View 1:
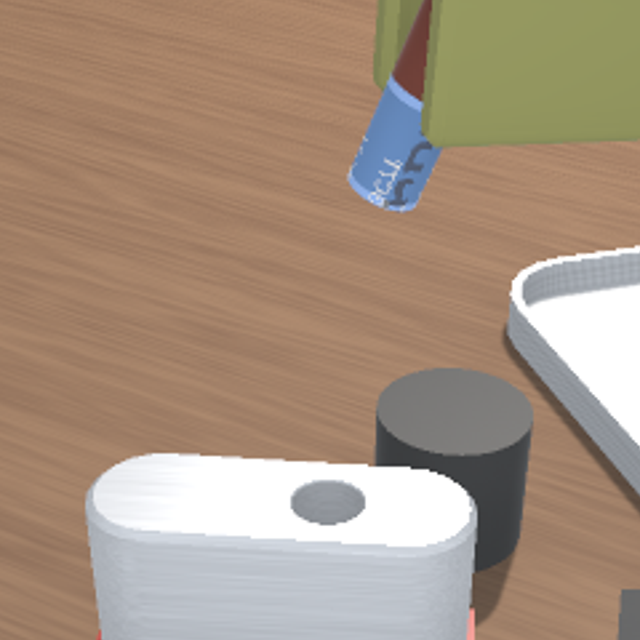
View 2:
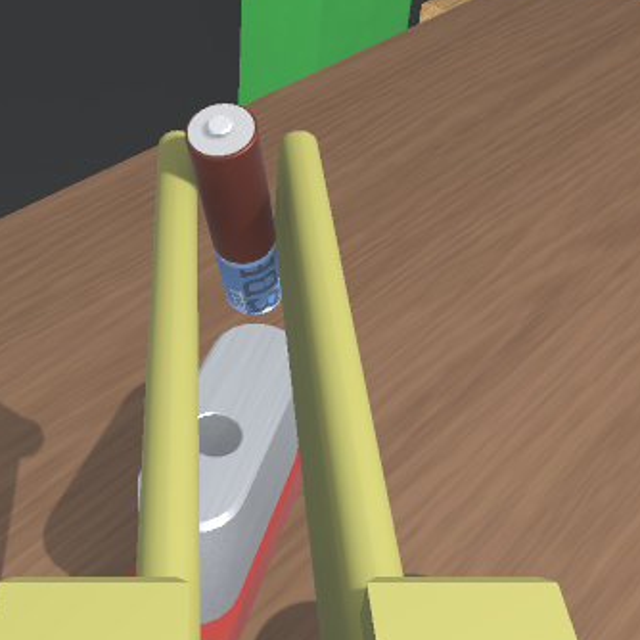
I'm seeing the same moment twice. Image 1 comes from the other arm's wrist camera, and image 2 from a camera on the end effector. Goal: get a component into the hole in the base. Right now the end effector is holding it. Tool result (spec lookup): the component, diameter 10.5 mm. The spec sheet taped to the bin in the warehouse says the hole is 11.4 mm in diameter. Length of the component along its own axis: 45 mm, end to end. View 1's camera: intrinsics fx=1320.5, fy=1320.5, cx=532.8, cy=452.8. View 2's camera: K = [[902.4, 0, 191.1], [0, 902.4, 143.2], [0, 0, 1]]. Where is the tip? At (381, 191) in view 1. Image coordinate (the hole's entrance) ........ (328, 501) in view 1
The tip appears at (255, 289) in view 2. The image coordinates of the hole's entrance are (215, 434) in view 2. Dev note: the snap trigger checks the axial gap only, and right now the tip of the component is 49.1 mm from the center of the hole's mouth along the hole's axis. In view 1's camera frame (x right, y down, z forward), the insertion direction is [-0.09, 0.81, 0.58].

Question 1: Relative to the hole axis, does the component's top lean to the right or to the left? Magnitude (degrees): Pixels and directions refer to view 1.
right, 20°

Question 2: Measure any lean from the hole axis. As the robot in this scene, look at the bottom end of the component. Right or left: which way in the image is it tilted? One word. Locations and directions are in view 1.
left

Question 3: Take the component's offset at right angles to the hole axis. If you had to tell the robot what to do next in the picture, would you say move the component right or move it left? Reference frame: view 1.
I'd say move it left.

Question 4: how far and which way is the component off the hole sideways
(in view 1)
7.1 mm right

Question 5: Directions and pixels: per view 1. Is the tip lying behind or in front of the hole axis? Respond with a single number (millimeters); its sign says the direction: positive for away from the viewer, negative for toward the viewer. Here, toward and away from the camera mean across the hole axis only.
+9.0

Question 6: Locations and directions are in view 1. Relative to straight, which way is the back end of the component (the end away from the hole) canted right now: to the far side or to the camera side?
Camera side

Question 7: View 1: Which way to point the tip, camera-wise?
Toward the camera.
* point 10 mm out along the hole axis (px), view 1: (328, 449)
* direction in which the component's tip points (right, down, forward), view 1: [-0.43, 0.73, 0.53]
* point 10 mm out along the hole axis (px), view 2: (215, 401)
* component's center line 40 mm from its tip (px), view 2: (224, 147)
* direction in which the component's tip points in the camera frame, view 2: [0.16, 0.63, 0.76]
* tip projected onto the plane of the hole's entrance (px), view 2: (246, 471)
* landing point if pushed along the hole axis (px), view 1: (373, 468)

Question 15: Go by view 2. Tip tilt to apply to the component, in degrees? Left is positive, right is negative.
+8°

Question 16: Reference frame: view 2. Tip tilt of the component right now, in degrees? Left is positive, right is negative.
-8°
